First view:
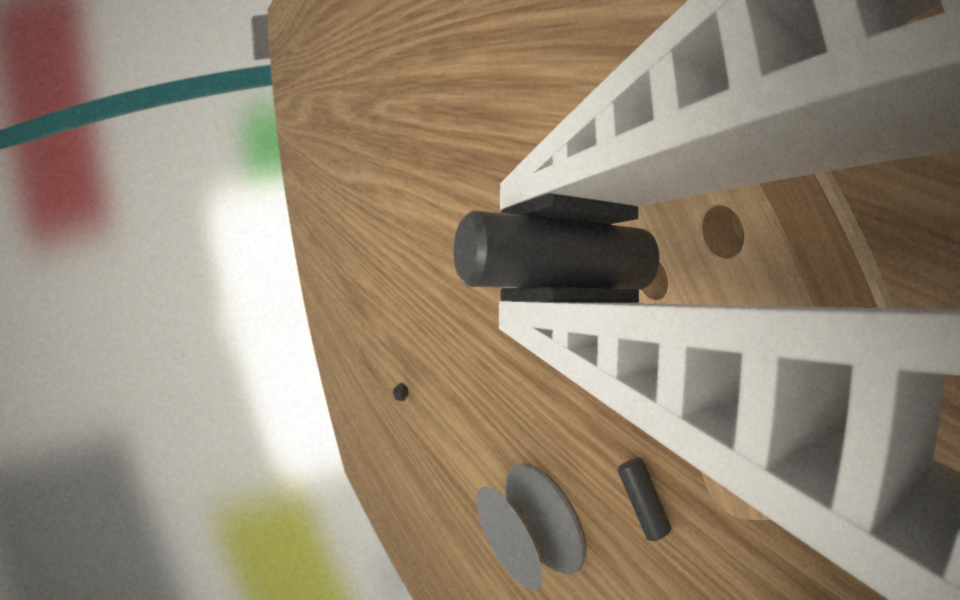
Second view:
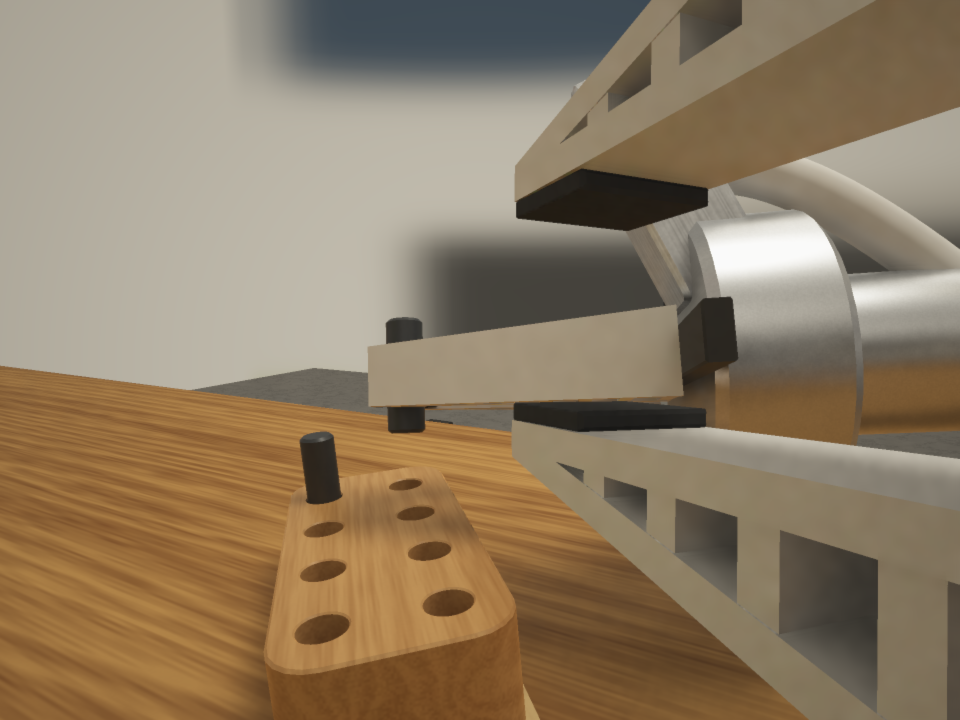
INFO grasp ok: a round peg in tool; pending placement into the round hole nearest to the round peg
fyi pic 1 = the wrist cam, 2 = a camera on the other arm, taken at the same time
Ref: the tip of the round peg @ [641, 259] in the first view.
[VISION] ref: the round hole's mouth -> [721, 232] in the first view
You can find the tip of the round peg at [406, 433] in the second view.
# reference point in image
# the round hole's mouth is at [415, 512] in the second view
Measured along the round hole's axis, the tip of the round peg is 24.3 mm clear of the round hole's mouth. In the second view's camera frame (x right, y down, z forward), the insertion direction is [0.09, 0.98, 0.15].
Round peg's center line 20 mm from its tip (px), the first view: [545, 252]
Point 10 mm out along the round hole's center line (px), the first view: [692, 242]
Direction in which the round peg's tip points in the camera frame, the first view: [0.92, 0.01, 0.40]
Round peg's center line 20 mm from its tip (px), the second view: [405, 364]
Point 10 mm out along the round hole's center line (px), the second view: [412, 480]
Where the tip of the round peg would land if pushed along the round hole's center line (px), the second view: [415, 512]
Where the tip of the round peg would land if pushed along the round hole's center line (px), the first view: [721, 232]

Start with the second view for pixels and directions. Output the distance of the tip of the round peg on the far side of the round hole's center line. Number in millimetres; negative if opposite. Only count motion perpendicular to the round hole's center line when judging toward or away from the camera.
0

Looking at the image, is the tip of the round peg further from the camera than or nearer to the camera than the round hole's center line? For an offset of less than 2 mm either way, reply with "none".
none

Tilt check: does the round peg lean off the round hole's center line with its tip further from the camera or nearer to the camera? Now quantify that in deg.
16° nearer

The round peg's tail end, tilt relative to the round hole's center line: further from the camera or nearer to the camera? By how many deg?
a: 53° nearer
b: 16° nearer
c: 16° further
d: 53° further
c

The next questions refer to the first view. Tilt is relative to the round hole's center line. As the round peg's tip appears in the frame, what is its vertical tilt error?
Tip tilted down

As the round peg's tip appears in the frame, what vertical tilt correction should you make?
Tip tilted up
